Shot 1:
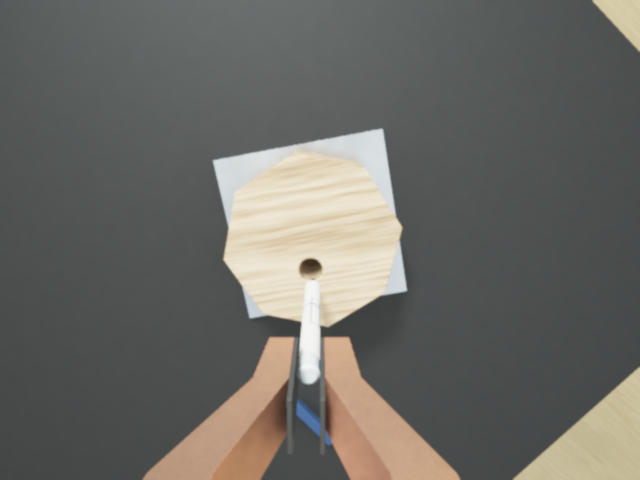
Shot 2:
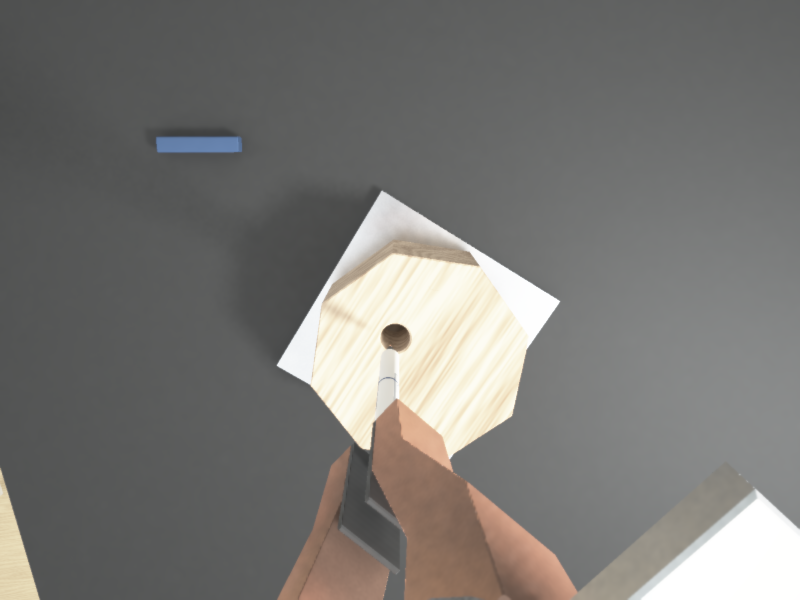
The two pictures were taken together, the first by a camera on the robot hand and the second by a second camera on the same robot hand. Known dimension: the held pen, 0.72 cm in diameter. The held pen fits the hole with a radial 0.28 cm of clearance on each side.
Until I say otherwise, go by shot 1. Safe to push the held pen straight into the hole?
Yes. It's lined up and straight, so push it straight in.
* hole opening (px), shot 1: (310, 270)
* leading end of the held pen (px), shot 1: (313, 277)
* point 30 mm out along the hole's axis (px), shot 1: (309, 288)
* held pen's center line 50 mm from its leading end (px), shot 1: (311, 314)
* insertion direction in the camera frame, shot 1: [0.00, -0.23, 0.97]
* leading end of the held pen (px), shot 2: (390, 345)
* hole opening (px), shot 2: (395, 338)
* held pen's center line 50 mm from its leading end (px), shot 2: (388, 391)
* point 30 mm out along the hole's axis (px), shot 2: (394, 361)
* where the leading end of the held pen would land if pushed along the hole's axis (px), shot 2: (390, 338)
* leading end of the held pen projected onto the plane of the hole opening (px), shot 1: (313, 272)
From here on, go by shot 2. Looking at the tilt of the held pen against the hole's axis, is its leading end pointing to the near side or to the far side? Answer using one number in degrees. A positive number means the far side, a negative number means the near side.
0
